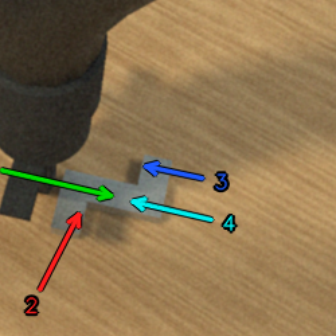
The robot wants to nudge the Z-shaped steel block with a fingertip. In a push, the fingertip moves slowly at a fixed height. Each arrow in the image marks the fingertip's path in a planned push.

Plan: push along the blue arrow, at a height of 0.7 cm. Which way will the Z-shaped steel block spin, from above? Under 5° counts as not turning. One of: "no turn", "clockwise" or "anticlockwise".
anticlockwise
